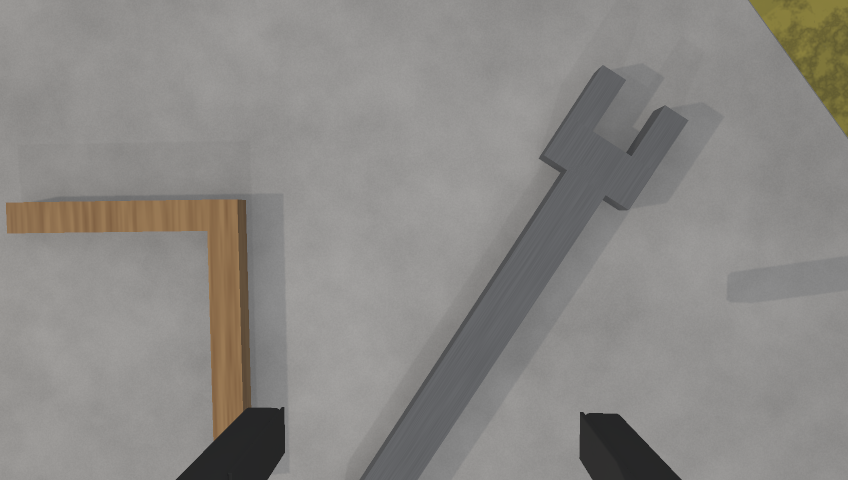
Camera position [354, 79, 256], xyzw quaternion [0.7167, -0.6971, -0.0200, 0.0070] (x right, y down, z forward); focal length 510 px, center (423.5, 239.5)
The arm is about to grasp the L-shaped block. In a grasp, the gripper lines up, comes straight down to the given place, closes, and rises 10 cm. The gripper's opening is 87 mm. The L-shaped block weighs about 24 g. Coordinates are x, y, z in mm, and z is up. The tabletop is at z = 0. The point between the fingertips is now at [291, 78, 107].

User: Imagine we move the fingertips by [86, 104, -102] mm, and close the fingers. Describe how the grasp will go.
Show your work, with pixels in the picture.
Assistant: Open fingertips: [138, 166] and [314, 167]
Their height above the table: 5 mm
Way in: clear.
Between the pads: nothing. They close 9 mm to the side of it.
Answer: The fingers miss it, and close on air.
